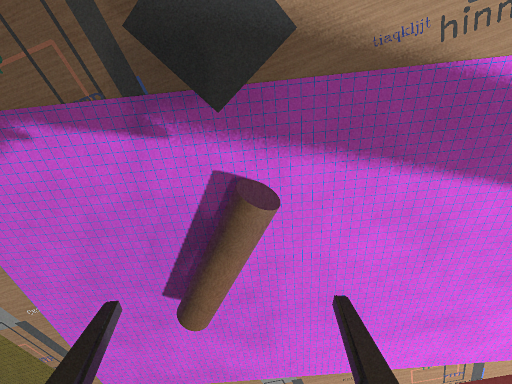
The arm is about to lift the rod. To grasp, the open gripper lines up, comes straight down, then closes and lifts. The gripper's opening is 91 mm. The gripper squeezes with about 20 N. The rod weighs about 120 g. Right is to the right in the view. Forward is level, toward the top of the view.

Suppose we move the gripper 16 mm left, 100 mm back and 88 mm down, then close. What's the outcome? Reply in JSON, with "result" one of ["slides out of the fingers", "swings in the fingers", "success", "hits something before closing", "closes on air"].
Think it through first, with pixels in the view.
Open fingertips: (169, 286) and (272, 284)
Their height above the table: 43 mm
Way in: clear.
Between the pads: nothing. They close 4 mm short of it.
Answer: {"result": "closes on air"}
